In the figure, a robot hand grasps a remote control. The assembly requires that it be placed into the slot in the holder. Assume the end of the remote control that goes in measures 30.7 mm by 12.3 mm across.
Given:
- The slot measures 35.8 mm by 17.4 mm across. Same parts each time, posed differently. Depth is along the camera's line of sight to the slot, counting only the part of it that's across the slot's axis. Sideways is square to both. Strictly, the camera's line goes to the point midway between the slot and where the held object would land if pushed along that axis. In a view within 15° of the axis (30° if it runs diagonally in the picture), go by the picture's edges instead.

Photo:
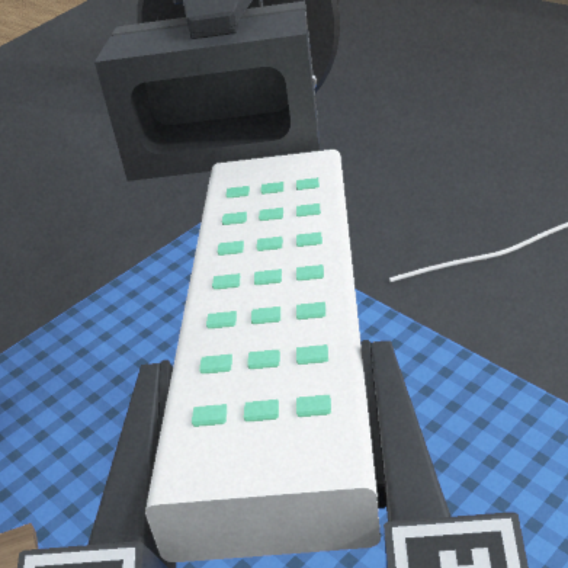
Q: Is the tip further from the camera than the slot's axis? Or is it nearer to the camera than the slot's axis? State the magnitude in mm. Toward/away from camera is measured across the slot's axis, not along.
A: Further, 13.3 mm

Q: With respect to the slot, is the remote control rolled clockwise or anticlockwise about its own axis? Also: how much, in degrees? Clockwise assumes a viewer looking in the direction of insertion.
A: 0°

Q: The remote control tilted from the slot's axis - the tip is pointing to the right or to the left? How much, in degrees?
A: 0°

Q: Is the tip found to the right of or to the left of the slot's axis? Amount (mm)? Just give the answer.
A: Right, 17.5 mm

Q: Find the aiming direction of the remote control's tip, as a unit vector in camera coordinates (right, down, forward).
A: [0.01, -0.61, 0.79]

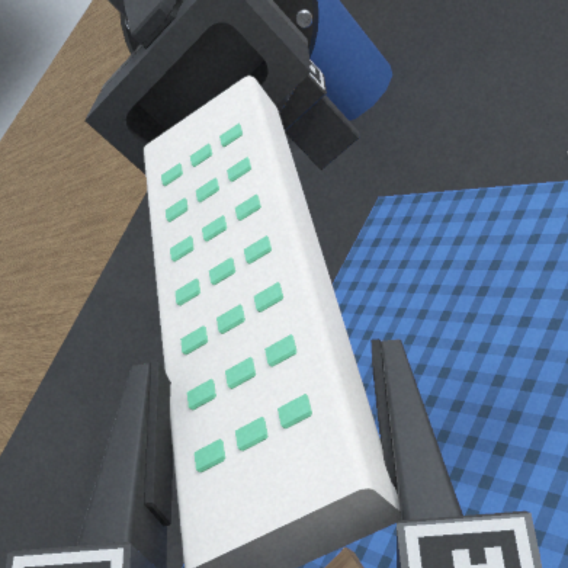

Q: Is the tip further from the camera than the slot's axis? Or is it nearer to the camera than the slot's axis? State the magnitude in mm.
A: Further, 2.7 mm

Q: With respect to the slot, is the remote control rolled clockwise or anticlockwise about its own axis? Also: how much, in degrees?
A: Clockwise, 10°

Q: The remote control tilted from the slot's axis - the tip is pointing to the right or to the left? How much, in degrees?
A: Left, 12°

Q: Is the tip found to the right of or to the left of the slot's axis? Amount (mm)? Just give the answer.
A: Right, 4.9 mm

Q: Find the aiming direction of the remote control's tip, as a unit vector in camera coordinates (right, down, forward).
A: [-0.17, -0.74, 0.65]

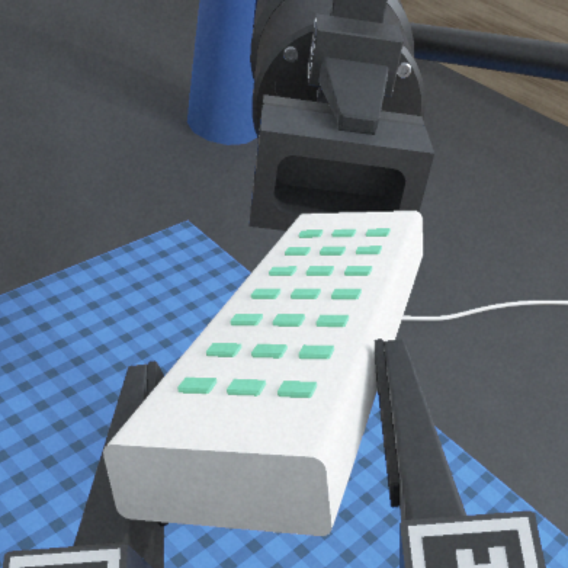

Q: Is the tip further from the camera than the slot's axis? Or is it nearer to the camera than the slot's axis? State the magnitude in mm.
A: Nearer, 2.0 mm

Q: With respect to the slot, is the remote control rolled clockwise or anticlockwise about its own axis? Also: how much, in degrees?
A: Anticlockwise, 15°

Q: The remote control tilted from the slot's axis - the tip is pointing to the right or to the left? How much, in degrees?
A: Right, 13°

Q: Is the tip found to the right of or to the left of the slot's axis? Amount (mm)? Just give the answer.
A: Right, 3.9 mm

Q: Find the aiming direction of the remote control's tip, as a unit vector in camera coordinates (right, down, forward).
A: [0.26, -0.44, 0.86]

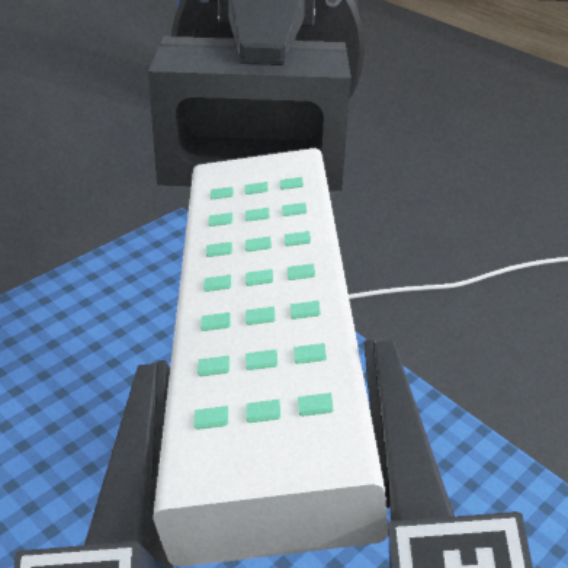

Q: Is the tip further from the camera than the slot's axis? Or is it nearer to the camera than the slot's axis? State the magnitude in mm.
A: Further, 7.0 mm

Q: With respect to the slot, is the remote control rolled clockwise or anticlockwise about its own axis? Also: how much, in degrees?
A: Anticlockwise, 9°

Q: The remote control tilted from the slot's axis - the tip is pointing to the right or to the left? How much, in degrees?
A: Left, 3°

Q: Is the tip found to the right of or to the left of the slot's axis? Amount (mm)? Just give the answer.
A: Right, 3.6 mm

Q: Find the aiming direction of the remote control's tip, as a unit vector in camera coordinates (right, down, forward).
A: [-0.04, -0.61, 0.79]

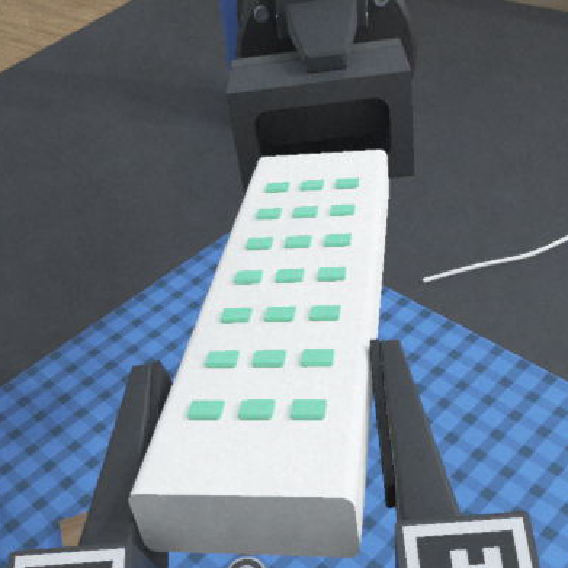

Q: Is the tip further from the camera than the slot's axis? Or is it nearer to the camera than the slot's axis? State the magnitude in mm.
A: Nearer, 0.8 mm

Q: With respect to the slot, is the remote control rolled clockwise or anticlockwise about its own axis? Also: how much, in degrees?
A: 0°

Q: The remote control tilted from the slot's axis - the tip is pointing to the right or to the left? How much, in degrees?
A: Right, 7°

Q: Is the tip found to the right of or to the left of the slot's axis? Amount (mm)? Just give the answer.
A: Left, 0.7 mm

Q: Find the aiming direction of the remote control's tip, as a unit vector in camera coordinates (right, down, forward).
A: [0.14, -0.62, 0.77]

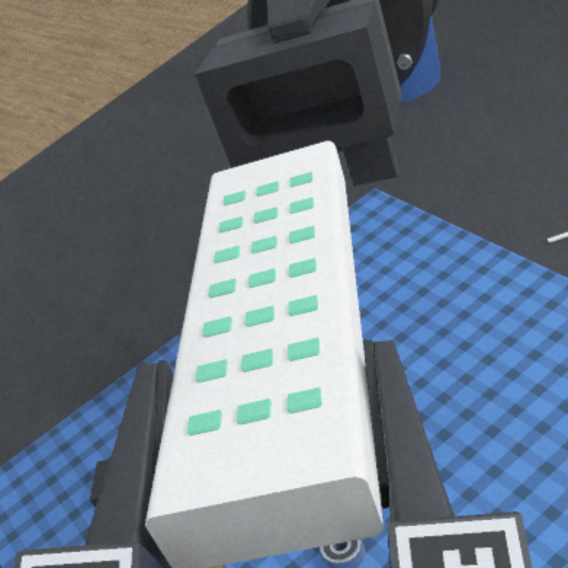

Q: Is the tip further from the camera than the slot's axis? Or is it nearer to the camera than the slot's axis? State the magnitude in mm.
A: Further, 4.3 mm

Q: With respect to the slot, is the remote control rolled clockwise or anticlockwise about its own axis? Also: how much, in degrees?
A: Clockwise, 1°

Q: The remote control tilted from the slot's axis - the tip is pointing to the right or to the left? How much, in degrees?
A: Left, 8°

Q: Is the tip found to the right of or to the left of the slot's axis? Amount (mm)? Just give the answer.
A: Right, 3.5 mm

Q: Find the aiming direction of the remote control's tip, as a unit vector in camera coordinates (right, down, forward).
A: [0.01, -0.61, 0.79]

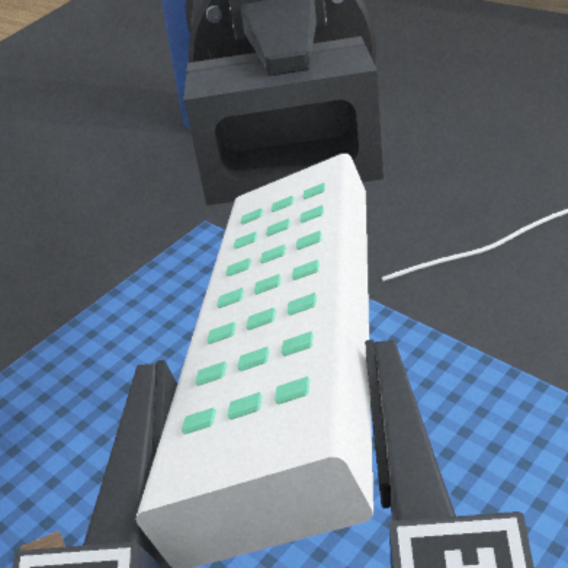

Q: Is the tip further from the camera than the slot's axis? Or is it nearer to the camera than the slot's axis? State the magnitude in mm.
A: Further, 7.6 mm

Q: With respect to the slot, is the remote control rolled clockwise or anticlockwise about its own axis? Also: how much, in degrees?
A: Anticlockwise, 17°

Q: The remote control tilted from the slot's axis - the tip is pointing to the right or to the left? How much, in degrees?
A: Right, 7°

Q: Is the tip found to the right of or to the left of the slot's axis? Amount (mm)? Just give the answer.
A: Right, 0.5 mm

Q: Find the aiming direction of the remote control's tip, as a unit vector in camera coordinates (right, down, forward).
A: [0.07, -0.56, 0.82]

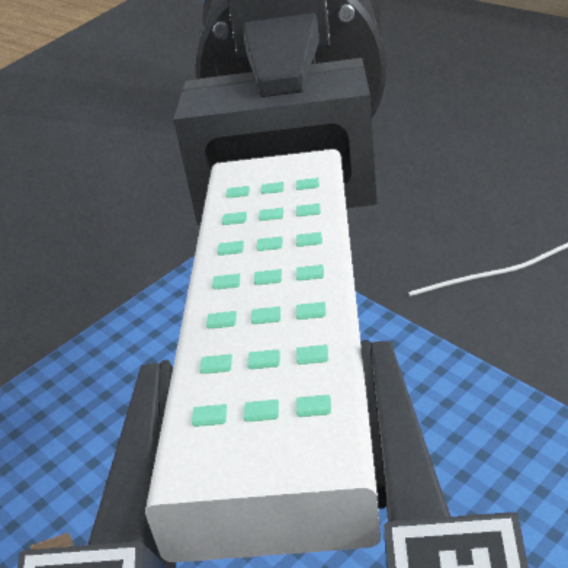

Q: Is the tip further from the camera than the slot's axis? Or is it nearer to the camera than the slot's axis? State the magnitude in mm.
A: 0.0 mm

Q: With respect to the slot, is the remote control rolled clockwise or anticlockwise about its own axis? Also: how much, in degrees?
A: 0°

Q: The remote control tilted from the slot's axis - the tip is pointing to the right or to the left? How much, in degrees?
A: 0°

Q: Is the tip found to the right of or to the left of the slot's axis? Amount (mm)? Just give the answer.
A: 0.0 mm

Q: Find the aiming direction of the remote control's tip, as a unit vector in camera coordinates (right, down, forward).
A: [0.01, -0.61, 0.79]
